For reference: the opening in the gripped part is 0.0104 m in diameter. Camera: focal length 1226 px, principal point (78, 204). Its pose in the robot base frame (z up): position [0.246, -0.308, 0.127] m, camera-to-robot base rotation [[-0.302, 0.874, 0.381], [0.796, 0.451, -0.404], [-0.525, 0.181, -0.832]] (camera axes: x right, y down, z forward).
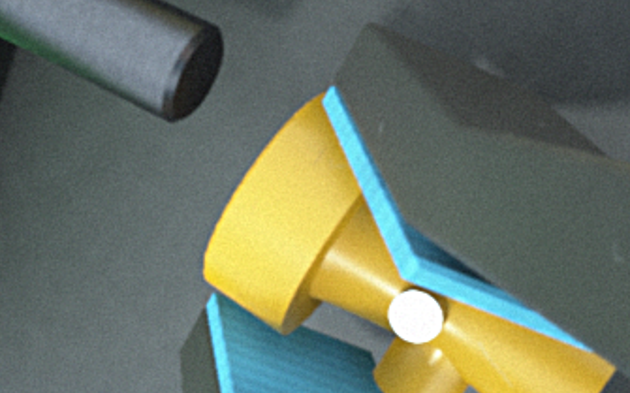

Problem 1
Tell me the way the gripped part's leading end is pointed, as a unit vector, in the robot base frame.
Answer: [-0.12, -0.99, 0.02]

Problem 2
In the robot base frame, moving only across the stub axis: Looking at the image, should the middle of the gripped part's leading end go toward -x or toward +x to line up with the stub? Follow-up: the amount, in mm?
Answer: 8 mm -x

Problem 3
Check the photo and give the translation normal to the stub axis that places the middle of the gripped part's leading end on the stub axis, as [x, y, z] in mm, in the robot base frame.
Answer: [-7.8, 0.0, 4.2]

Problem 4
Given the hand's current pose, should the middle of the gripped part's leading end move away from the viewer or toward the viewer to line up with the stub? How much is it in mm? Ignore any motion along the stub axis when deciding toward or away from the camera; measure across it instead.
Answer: 6 mm toward

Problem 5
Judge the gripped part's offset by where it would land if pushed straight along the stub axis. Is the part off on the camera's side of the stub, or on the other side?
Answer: the other side

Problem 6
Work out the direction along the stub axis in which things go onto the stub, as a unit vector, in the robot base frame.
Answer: [0.00, -1.00, 0.00]

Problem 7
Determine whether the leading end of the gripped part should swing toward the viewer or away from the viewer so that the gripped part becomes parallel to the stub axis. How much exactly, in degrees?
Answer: 3 degrees away

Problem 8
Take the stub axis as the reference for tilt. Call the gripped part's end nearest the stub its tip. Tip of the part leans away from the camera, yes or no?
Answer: No

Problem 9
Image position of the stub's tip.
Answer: (198, 77)

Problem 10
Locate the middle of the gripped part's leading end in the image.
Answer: (271, 186)

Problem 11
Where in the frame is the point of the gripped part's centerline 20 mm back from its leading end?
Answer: (451, 306)

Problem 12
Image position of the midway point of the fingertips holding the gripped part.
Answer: (347, 232)

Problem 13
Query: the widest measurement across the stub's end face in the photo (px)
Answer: 94

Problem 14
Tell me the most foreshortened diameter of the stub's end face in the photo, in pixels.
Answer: 34

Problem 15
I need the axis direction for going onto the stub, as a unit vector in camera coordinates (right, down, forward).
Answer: [-0.80, -0.45, 0.40]

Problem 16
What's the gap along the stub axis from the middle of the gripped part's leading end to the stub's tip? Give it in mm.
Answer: 9 mm

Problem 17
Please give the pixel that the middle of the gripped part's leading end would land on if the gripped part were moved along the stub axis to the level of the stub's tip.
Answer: (190, 144)

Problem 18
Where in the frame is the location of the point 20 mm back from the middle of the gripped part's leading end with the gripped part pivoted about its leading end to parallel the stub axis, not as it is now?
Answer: (462, 285)

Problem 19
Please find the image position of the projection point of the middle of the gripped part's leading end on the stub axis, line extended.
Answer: (284, 119)
